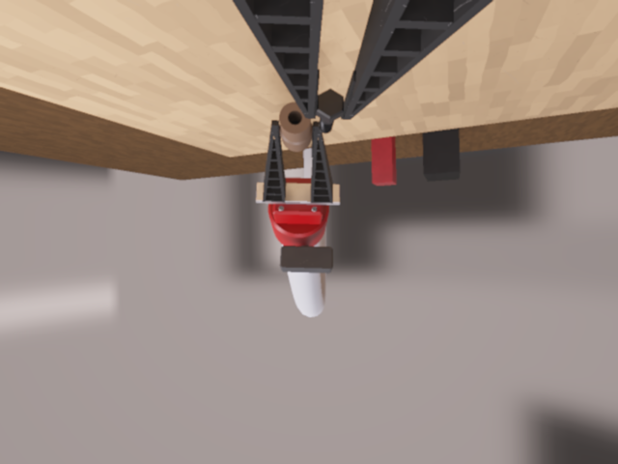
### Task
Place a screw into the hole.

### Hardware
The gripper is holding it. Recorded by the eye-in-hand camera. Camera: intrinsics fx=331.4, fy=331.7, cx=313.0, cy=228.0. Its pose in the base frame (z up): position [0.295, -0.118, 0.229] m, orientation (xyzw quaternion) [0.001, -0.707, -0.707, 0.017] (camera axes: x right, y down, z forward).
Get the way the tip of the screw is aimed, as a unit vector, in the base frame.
[0.00, 1.00, 0.00]

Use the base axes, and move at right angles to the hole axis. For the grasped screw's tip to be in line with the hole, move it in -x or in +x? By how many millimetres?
17.7 mm +x

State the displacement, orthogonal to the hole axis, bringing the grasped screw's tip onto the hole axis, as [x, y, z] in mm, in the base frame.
[17.7, 0.0, -13.1]

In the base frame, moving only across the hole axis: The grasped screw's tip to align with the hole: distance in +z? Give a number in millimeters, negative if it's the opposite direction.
-13.1

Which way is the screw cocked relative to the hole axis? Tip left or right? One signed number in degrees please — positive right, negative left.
0

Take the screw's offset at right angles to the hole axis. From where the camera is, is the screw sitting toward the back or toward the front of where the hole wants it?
front
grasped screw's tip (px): (325, 127)
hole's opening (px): (294, 117)
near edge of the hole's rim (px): (294, 124)
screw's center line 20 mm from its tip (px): (327, 114)
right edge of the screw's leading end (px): (332, 127)
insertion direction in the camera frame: [-0.02, 0.00, 1.00]
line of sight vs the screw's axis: 17°
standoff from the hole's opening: 22.6 mm
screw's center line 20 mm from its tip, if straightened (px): (327, 114)
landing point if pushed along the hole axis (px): (323, 138)
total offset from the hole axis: 22.0 mm
